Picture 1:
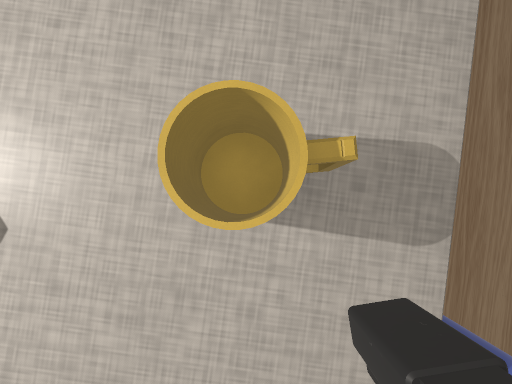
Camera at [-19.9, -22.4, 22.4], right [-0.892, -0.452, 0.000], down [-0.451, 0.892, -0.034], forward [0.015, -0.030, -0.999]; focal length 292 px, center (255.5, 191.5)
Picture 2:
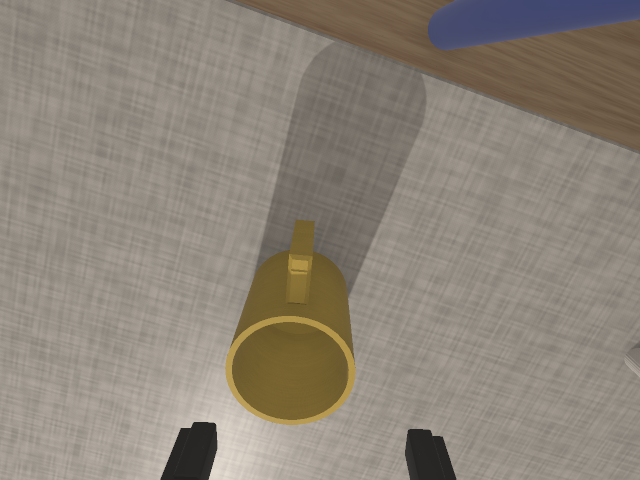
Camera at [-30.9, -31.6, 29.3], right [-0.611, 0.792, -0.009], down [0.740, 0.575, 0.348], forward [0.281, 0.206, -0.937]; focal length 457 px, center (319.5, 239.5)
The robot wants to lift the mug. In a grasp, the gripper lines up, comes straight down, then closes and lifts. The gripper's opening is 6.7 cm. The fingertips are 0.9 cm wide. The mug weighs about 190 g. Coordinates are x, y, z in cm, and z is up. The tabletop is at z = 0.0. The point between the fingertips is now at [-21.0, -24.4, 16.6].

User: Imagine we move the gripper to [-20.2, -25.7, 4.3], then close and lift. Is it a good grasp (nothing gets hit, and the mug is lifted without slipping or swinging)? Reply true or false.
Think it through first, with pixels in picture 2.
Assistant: Open fingertips: [236, 280] and [346, 284]
Their height above the table: 4.3 cm
Way in: clear.
The fingers overlap it by 4.8 cm from their tips.
Width at the pads: 4.5 cm
Once gripped, the pads press on it head-on.
Weight: about 190 g
Center of mass: [296, 313], 2.3 cm horizontally from the middle of where it's gripped
The pads can hold that.
Answer: true

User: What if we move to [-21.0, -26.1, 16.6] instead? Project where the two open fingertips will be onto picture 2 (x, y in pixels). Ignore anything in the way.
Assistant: [175, 411] and [368, 417]

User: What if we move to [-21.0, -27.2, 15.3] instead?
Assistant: [161, 373] and [343, 379]

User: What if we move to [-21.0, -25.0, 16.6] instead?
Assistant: [203, 427] and [393, 433]
